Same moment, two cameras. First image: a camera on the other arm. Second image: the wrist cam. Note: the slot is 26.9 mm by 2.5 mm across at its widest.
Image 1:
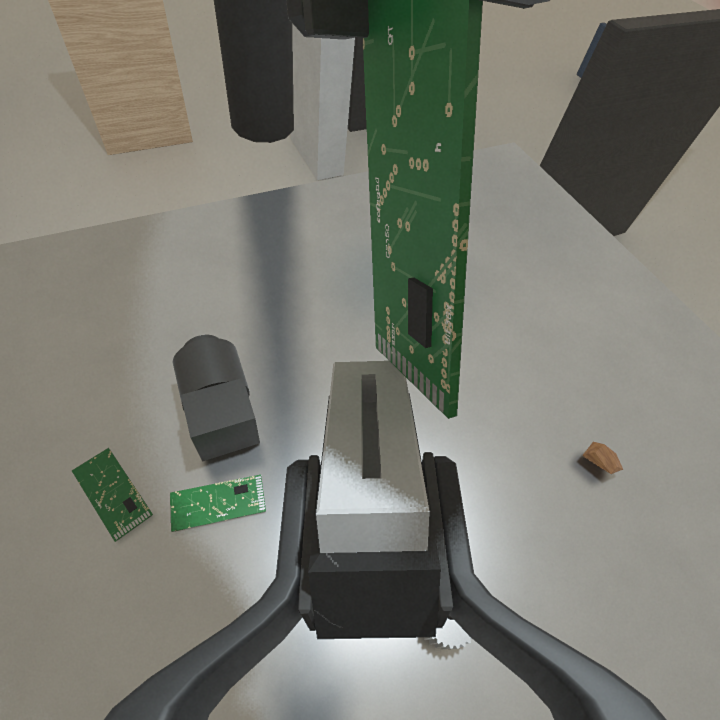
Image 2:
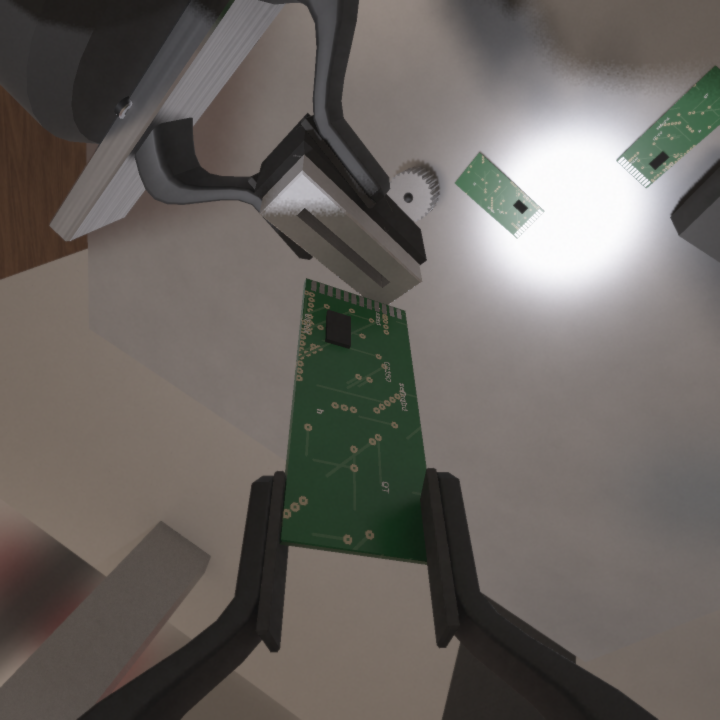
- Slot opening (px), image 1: [369, 417]
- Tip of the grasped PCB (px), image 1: [411, 378]
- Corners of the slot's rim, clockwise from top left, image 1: [361, 374], [375, 374], [381, 478], [361, 478]
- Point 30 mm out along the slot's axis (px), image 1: [363, 216]
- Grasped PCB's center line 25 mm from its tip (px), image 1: [411, 233]
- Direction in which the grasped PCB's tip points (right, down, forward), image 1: [0.05, 0.87, 0.49]
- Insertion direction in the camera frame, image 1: [0.03, 0.88, 0.47]
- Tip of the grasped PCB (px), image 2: [356, 296]
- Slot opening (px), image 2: [346, 251]
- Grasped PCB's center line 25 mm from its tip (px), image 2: [358, 374]
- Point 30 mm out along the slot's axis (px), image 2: [347, 352]
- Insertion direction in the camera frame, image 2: [-0.02, -0.75, 0.66]
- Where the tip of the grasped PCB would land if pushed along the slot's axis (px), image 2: [356, 295]
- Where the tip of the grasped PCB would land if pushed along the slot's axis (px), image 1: [411, 380]
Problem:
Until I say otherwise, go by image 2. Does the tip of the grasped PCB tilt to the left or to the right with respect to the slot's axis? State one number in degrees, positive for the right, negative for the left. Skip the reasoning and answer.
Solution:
0
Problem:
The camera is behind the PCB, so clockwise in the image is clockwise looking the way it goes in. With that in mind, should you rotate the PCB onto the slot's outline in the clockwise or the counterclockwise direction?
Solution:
Rotate it in the clockwise direction.
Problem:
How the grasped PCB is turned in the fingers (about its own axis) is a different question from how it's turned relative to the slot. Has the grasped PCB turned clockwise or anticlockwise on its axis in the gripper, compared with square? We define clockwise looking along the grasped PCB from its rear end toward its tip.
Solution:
Clockwise
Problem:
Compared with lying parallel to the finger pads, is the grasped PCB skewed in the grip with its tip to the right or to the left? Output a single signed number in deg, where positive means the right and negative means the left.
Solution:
0
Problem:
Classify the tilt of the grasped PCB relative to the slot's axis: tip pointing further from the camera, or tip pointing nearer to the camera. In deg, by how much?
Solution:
2 degrees further
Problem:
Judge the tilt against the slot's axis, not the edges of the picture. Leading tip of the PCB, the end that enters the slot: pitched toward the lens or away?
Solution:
Away
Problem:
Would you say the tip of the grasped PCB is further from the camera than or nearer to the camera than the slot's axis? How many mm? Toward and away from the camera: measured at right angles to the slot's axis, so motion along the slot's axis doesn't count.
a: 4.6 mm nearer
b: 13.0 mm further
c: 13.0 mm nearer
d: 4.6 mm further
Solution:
b
